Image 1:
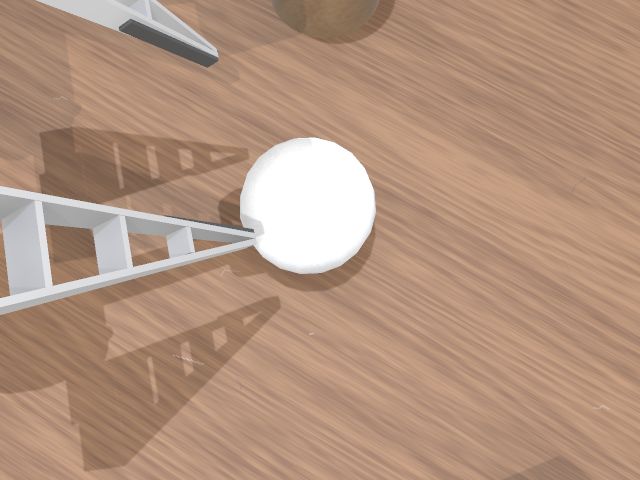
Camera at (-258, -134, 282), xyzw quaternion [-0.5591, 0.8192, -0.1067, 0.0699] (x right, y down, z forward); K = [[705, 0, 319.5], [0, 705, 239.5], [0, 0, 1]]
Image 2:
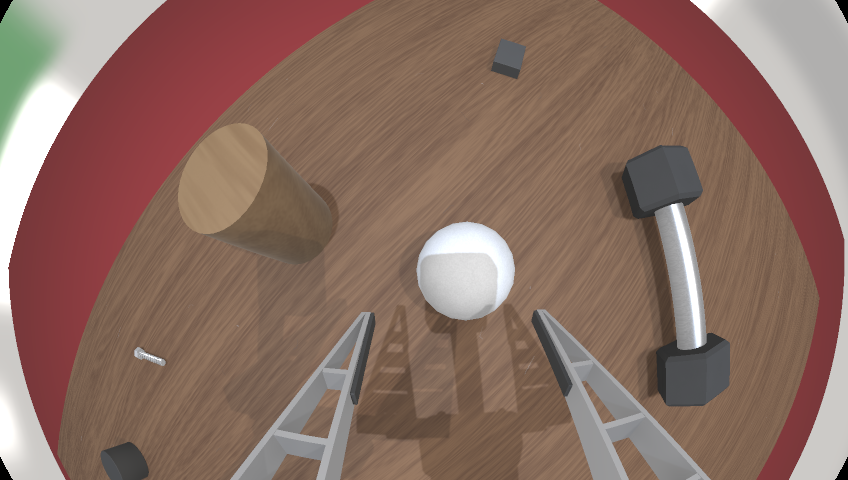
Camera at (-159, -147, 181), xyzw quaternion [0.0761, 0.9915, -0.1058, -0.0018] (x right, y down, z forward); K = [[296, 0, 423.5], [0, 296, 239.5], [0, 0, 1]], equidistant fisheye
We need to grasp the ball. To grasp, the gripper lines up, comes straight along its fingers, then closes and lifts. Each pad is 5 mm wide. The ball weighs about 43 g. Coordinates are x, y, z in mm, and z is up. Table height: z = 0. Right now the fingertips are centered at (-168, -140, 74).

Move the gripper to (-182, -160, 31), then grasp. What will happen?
It's held firmly, and lifts cleanly.

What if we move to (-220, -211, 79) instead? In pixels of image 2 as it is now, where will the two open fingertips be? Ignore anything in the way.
(477, 120) and (598, 132)
